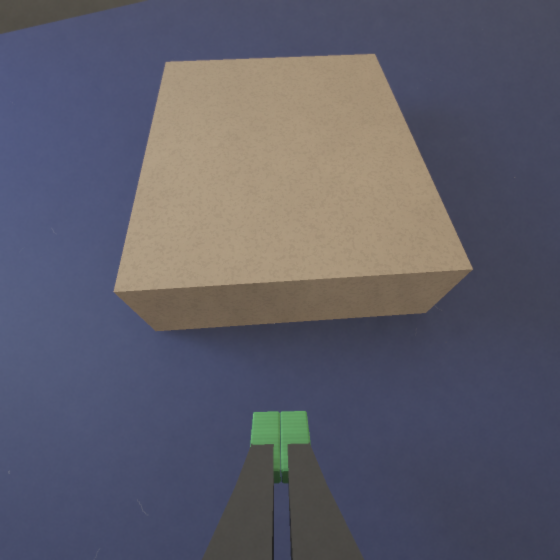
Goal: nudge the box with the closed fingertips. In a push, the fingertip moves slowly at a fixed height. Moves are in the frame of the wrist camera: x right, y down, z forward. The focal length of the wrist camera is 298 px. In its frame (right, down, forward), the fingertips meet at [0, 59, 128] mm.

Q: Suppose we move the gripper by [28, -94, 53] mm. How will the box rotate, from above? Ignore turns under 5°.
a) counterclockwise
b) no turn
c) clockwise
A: a
